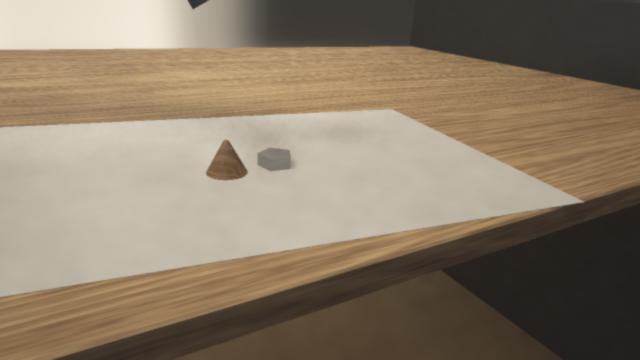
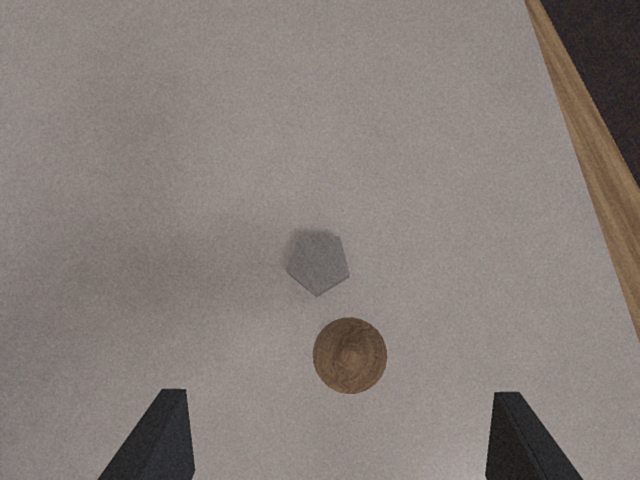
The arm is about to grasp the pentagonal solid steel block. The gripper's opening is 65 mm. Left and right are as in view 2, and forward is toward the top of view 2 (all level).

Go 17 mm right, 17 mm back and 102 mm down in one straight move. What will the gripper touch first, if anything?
Nothing
